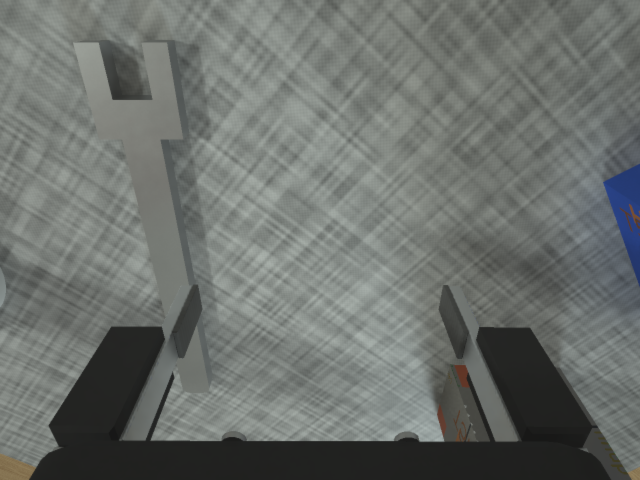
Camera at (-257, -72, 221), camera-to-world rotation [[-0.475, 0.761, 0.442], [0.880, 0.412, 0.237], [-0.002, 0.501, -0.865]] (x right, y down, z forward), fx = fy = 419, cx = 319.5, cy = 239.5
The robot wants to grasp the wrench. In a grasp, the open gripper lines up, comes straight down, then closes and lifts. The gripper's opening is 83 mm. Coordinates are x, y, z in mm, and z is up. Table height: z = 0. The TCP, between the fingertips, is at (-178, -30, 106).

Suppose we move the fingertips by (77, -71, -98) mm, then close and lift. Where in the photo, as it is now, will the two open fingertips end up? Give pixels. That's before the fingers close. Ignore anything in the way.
(81, 238) and (222, 239)

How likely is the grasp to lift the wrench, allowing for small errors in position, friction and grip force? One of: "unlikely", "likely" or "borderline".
likely

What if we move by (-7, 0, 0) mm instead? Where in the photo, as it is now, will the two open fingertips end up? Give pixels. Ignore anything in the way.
(208, 281) and (453, 281)

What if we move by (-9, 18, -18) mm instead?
(263, 268) and (480, 269)
